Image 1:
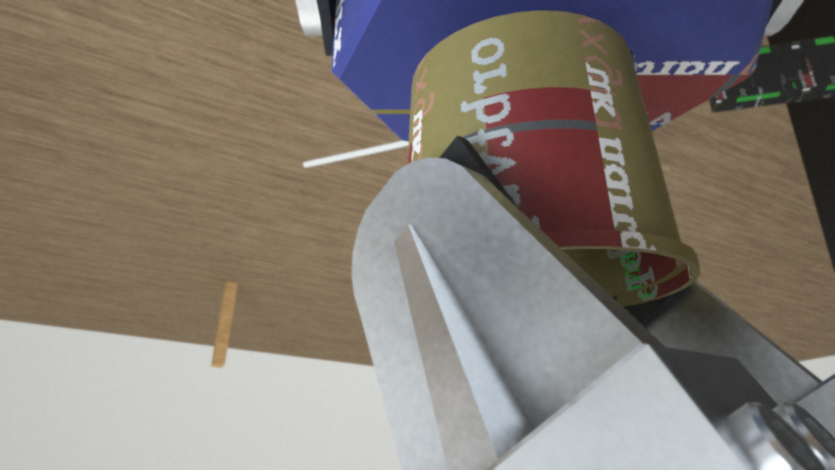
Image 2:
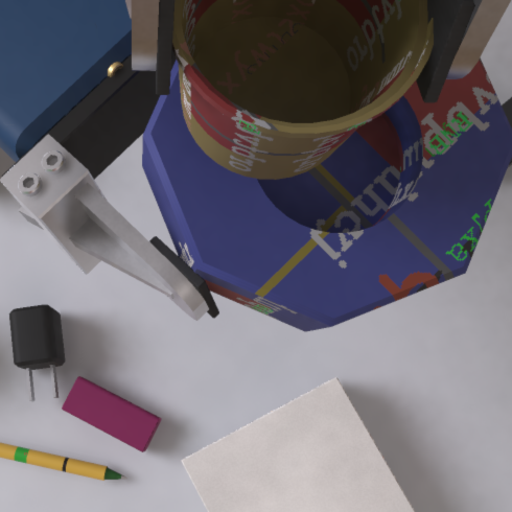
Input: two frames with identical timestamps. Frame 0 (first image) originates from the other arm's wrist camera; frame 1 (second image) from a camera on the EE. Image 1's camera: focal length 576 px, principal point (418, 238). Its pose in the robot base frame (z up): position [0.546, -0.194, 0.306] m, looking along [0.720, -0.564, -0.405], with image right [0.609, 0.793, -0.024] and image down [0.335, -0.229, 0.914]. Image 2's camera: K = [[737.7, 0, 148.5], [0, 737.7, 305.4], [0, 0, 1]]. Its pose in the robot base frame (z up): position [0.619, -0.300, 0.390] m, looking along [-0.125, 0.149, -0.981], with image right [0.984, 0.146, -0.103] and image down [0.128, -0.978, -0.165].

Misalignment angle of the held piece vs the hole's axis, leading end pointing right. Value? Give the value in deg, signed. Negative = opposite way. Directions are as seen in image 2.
+1.1
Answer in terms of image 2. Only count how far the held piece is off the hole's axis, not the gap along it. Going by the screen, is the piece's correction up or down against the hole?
The correction is down on the screen.
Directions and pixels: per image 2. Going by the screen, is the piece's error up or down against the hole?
The error is up on the screen.
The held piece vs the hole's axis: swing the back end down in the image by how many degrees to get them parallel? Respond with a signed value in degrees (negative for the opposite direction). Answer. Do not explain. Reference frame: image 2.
+3.3
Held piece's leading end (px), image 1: (518, 85)
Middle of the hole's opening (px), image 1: (535, 84)
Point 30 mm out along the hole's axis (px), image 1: (544, 224)
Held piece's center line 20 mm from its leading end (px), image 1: (529, 192)
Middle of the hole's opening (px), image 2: (337, 147)
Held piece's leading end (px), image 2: (267, 95)
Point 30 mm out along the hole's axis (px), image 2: (380, 99)
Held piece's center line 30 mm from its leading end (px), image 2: (294, 22)
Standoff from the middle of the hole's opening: 11 mm
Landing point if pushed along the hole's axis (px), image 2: (259, 112)
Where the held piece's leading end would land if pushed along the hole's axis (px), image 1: (515, 31)
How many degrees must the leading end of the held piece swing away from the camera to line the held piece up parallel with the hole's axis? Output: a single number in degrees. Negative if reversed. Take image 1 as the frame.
-2.8
